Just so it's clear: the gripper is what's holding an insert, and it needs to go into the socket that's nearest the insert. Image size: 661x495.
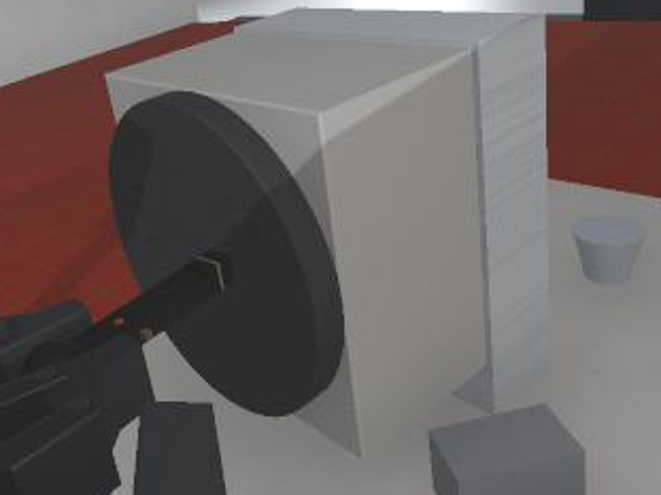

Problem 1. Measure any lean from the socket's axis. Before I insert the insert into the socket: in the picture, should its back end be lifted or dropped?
Lifted

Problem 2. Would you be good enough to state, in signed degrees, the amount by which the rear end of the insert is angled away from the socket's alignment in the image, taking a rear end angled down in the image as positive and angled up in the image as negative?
+5°

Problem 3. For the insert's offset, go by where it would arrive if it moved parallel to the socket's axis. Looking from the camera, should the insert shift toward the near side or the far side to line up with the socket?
Near side

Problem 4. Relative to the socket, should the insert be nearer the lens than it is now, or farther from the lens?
Nearer

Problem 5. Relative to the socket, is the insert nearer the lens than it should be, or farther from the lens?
Farther

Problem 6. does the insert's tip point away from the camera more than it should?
yes

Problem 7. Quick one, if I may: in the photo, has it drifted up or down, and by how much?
Down, 7.6 mm
